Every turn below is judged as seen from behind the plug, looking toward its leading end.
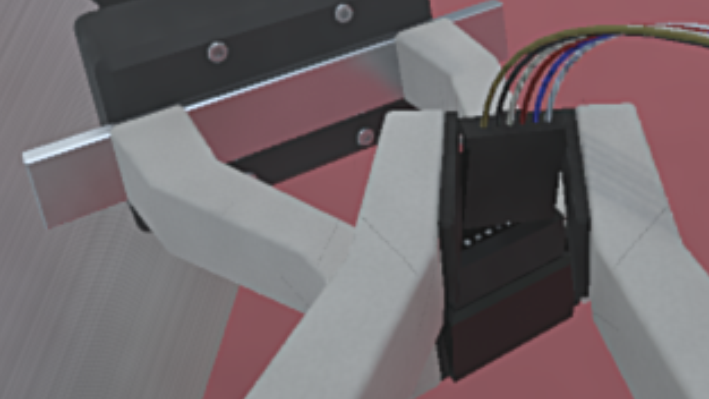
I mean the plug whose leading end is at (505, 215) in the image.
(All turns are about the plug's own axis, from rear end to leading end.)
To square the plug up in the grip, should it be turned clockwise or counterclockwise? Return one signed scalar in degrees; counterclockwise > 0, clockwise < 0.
-14
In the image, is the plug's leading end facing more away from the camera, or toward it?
Away
